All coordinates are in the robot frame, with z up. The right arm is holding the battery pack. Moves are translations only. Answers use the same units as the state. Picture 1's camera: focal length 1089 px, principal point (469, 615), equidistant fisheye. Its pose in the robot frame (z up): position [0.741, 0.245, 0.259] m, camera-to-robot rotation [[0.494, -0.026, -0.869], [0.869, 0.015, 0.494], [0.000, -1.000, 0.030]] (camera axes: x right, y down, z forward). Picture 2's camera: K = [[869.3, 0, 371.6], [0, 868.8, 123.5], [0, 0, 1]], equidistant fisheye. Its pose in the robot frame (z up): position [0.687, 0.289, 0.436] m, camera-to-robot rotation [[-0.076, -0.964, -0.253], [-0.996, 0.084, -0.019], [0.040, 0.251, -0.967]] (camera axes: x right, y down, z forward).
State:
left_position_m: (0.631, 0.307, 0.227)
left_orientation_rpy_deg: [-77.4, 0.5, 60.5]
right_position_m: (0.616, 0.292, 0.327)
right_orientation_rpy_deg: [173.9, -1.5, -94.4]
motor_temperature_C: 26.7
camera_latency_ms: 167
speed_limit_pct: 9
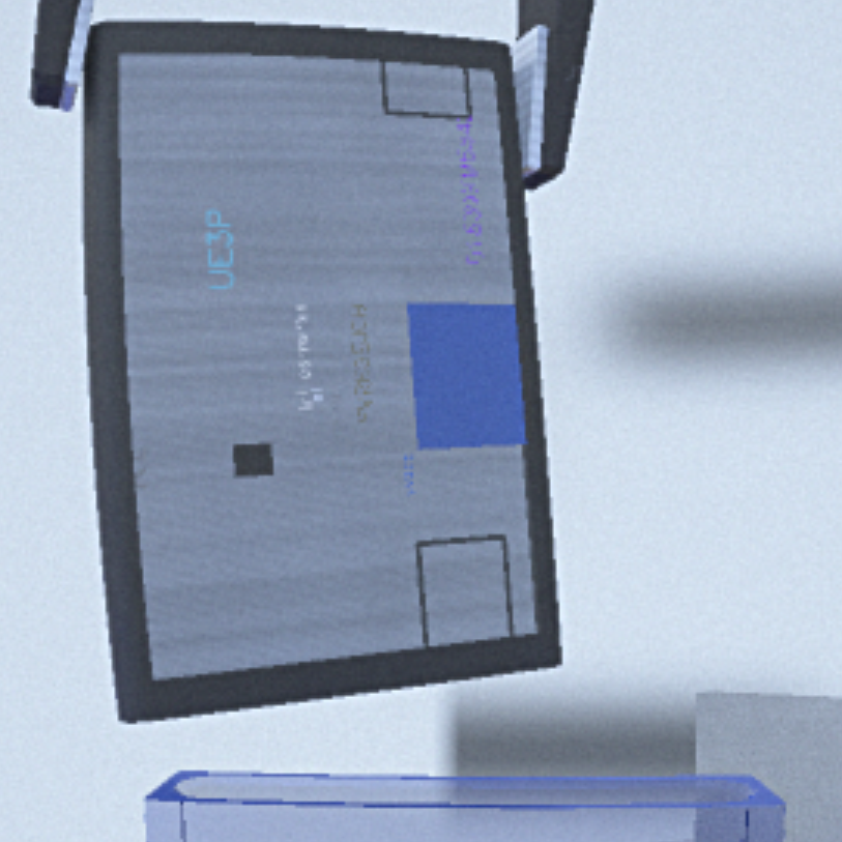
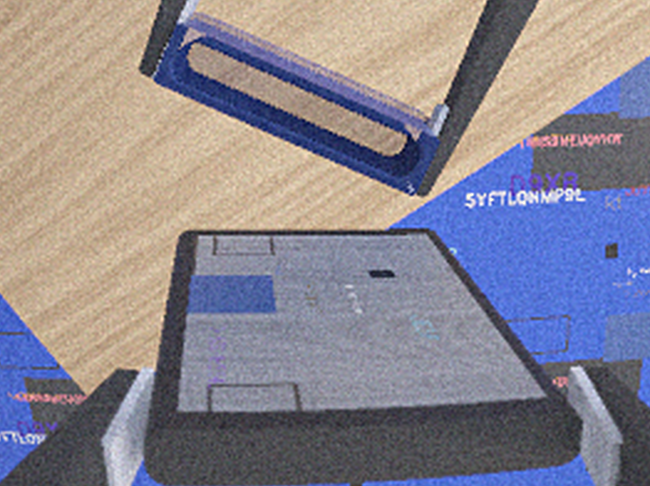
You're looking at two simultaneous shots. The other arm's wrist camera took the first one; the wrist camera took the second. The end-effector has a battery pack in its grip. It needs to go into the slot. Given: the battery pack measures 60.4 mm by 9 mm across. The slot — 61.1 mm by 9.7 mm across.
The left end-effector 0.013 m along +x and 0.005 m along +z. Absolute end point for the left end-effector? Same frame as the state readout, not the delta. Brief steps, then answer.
Now at (0.631, 0.307, 0.227)
Move by (0.013, 0.000, 0.005)
x: 0.631 + 0.013 = 0.644
y: 0.307 + 0.000 = 0.307
z: 0.227 + 0.005 = 0.232
Final answer: (0.644, 0.307, 0.232)

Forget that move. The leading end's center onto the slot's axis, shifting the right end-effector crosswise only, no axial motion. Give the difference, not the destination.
(0.030, 0.000, -0.003)
